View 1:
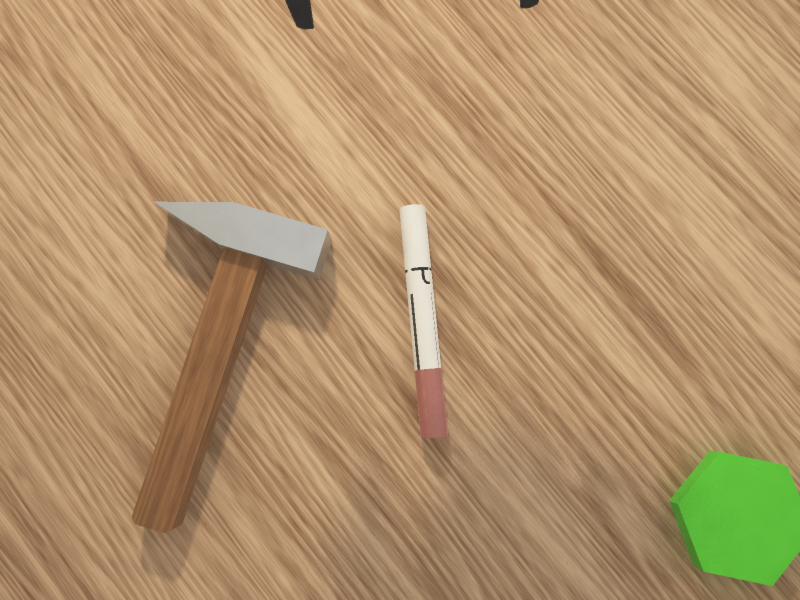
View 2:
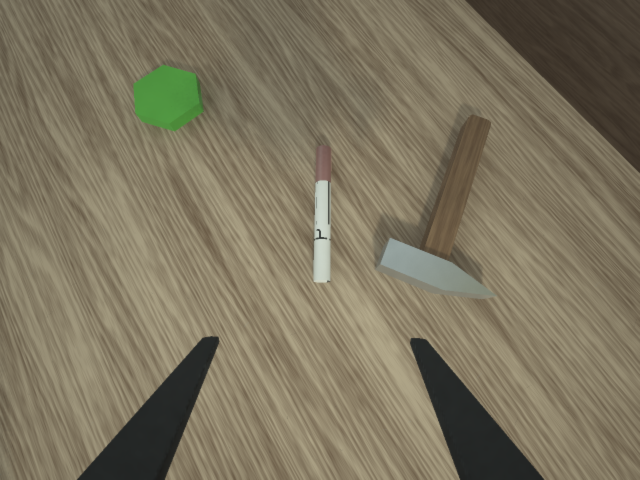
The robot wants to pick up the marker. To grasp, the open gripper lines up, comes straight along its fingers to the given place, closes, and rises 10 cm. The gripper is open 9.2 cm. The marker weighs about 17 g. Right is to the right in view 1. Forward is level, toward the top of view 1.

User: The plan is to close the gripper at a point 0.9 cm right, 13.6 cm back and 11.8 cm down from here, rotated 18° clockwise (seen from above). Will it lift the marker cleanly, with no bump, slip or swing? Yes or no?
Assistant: No
